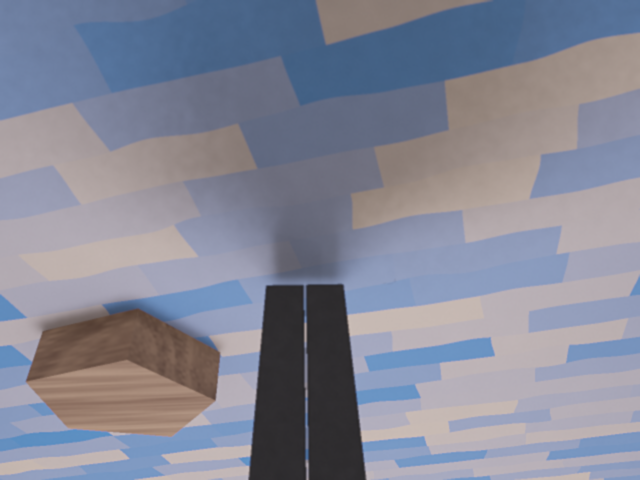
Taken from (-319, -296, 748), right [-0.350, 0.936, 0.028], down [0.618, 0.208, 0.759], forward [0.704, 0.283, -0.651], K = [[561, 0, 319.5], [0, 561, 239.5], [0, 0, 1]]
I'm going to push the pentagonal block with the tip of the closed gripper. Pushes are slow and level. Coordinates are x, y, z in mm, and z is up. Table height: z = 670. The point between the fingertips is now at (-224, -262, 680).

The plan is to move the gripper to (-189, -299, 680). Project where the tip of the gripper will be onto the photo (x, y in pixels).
(112, 357)

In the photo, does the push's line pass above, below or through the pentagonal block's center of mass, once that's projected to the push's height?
Above it

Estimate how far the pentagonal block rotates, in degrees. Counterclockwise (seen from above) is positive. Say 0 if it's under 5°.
31

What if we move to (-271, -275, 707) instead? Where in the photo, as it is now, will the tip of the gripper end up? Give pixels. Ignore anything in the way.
(334, 270)

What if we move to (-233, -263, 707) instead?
(316, 406)

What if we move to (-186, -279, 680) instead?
(191, 375)

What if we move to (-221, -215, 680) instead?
(484, 347)

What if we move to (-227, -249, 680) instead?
(363, 311)
